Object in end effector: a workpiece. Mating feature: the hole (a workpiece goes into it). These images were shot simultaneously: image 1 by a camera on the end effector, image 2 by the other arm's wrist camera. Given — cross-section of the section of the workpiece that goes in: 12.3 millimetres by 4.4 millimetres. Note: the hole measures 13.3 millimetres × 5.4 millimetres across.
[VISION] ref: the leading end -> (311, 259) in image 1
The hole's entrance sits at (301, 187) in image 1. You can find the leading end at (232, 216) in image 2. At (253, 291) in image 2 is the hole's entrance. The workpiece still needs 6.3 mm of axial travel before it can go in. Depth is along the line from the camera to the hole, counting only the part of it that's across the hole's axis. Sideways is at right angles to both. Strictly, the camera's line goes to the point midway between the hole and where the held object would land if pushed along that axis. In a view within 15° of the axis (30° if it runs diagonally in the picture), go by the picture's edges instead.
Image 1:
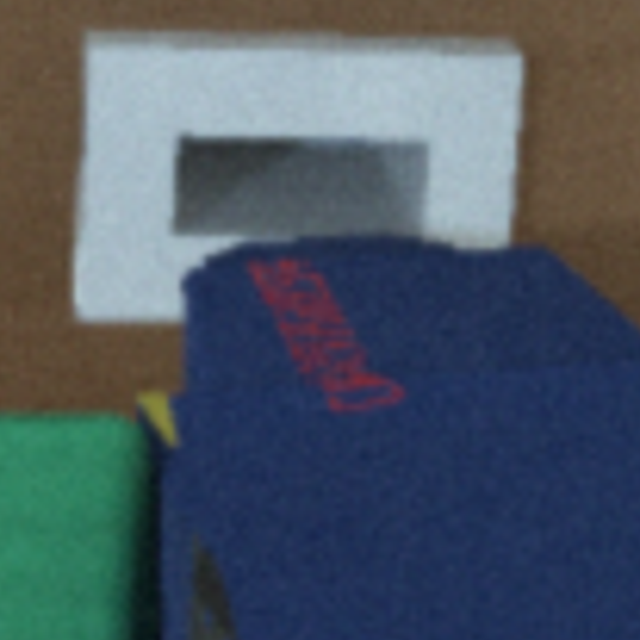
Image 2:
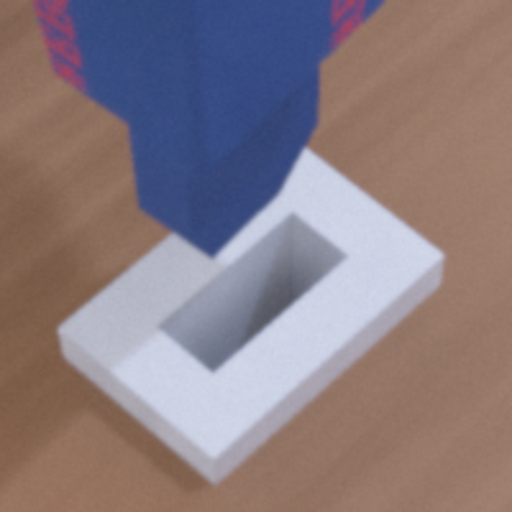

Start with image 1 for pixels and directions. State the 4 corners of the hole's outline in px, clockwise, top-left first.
(176, 134), (430, 139), (423, 238), (171, 235)
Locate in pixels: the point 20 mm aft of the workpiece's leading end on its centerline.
(378, 393)
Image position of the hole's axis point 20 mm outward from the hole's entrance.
(355, 310)
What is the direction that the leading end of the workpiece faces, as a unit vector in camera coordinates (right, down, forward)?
[-0.22, -0.22, 0.95]
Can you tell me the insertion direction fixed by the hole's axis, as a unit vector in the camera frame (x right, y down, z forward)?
[-0.20, -0.23, 0.95]
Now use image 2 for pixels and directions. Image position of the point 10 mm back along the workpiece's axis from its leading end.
(227, 119)
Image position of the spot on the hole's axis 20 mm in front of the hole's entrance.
(248, 95)
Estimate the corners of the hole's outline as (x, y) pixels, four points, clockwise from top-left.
(155, 326), (292, 211), (349, 256), (213, 374)
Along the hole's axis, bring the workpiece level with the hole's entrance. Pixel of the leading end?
(234, 273)
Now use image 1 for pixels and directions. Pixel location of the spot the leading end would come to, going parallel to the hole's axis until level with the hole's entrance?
(296, 222)
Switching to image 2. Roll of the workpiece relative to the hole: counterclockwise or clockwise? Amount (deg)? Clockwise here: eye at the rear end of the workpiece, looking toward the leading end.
3.9° counterclockwise
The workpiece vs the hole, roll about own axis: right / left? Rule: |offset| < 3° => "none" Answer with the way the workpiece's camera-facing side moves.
right
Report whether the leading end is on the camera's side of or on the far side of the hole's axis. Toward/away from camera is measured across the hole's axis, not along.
far side
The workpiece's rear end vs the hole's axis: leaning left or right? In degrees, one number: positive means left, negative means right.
0.5
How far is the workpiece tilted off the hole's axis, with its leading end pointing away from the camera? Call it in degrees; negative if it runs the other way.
1.2
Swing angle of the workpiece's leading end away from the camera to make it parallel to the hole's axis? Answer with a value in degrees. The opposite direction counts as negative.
-1.2
